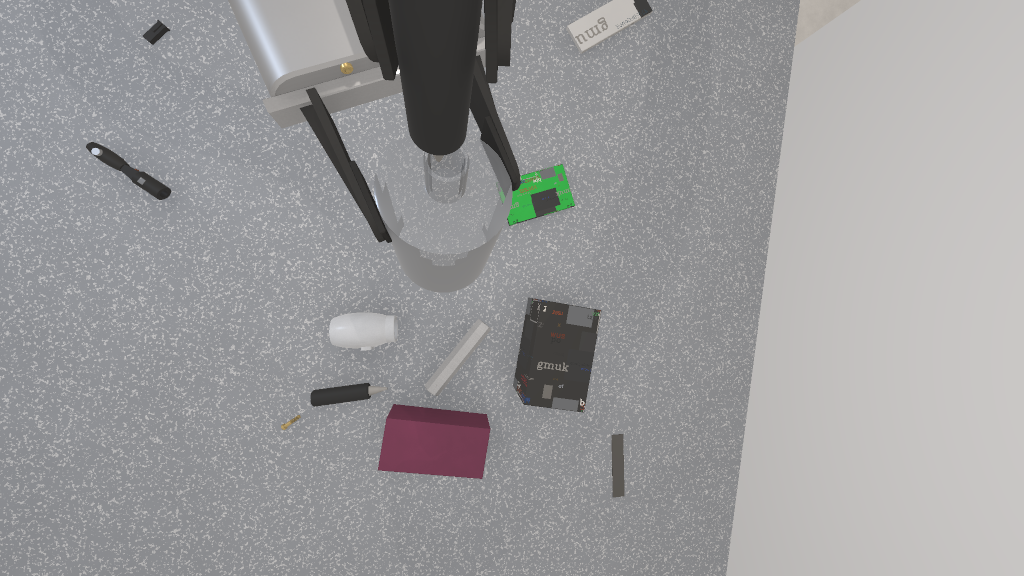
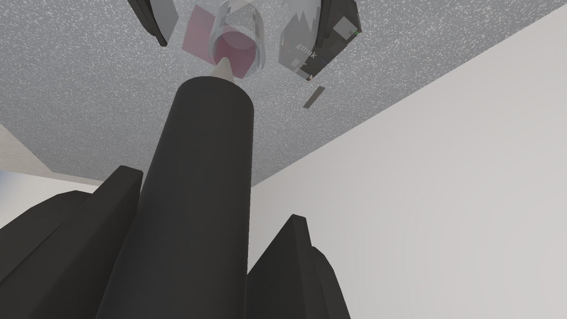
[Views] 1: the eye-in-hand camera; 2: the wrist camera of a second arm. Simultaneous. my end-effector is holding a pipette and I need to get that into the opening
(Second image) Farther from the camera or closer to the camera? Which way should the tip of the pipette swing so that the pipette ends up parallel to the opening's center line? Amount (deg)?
3° farther
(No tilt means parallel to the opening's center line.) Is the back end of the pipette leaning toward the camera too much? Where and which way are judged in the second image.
No
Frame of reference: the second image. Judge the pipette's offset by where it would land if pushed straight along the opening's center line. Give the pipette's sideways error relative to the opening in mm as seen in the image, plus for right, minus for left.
-3.0 mm
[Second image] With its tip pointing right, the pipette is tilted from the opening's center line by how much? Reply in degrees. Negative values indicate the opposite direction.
1
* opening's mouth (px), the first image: (446, 160)
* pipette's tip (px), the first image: (438, 158)
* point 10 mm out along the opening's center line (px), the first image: (447, 144)
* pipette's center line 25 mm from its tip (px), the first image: (437, 118)
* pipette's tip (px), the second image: (225, 60)
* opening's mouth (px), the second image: (237, 56)
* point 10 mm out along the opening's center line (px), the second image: (234, 76)
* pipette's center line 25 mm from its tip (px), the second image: (213, 126)
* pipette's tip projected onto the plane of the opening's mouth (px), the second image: (226, 56)
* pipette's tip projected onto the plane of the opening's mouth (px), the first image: (438, 162)
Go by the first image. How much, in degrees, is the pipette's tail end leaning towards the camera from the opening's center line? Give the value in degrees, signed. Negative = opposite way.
3
